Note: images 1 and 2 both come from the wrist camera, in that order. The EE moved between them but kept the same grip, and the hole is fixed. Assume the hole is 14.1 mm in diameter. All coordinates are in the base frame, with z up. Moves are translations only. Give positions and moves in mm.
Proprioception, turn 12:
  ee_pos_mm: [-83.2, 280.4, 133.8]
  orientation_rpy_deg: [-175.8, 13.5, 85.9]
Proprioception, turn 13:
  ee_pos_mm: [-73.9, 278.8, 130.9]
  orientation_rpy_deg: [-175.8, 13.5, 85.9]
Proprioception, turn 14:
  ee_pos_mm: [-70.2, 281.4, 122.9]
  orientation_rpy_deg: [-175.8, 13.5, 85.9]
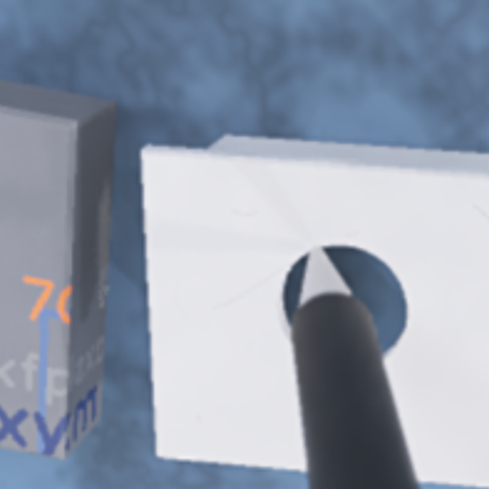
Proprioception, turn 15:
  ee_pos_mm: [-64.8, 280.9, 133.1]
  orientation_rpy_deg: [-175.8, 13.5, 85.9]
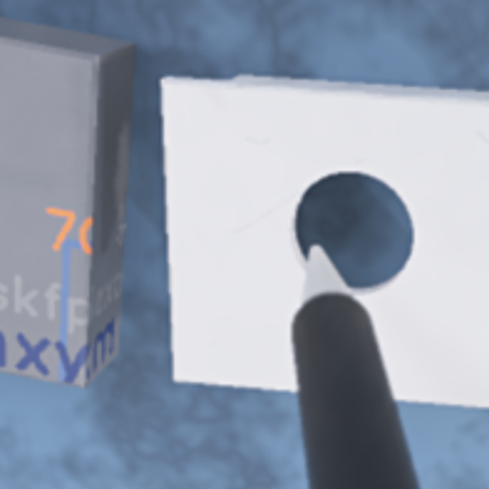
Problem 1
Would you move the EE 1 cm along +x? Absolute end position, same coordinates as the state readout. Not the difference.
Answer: [-54.8, 280.9, 133.1]
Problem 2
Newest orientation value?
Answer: [-175.8, 13.5, 85.9]
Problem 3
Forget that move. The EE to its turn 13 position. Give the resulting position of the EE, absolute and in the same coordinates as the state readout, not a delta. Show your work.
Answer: Now at [-64.8, 280.9, 133.1]
Move by [-9.1, -2.1, -2.2]
x: -64.8 - 9.1 = -73.9
y: 280.9 - 2.1 = 278.8
z: 133.1 - 2.2 = 130.9
Answer: [-73.9, 278.8, 130.9]
